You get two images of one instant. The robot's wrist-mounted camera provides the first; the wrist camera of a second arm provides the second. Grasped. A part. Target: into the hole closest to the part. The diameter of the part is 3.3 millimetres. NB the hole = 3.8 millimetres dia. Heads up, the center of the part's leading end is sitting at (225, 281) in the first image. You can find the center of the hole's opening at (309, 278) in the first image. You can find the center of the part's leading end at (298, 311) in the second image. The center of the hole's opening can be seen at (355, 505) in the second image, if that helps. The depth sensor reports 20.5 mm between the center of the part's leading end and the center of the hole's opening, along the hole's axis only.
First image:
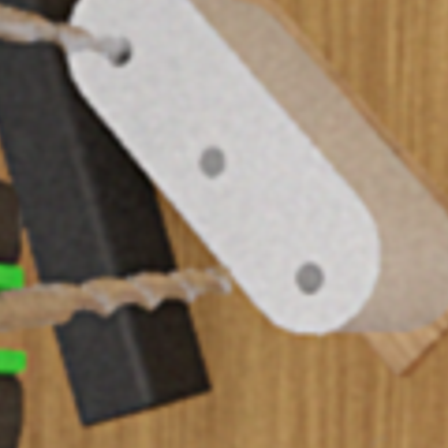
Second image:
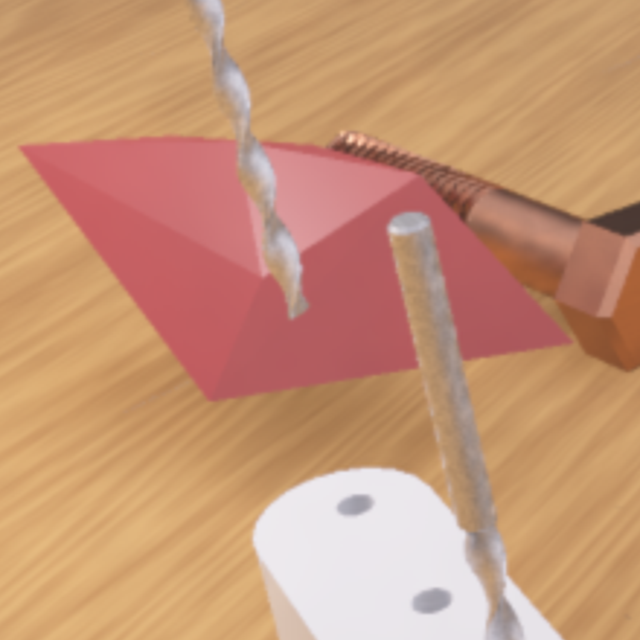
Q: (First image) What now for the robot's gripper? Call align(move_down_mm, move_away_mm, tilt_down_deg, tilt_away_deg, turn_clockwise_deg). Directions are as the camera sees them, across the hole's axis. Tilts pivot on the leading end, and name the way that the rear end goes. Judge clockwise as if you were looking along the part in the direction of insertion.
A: align(-0.8, 1.5, -4, 7, 0)
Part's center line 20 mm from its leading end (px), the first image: (132, 293)
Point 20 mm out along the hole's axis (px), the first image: (216, 273)
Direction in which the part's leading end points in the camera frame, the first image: [0.30, -0.11, 0.95]
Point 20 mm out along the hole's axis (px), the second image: (310, 320)
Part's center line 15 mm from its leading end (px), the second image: (252, 163)
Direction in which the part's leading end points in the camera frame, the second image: [0.29, 0.94, 0.16]
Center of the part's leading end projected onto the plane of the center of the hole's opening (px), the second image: (345, 499)
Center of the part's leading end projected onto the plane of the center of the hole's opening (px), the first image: (320, 285)
